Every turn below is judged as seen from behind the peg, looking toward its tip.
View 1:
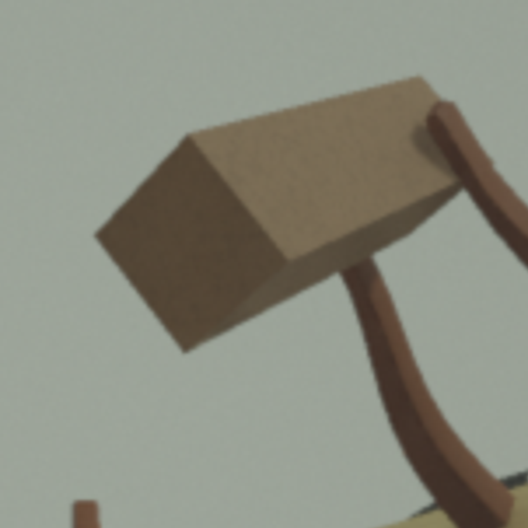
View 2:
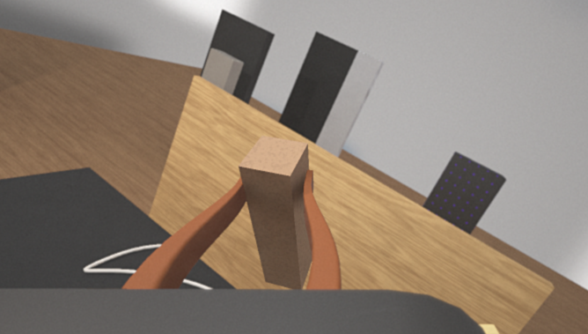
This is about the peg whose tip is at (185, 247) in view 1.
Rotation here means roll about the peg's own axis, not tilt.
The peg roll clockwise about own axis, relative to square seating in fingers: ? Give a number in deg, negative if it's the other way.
+14
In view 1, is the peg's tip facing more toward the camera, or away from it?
Toward
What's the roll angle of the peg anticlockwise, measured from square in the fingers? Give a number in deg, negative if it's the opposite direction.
-14
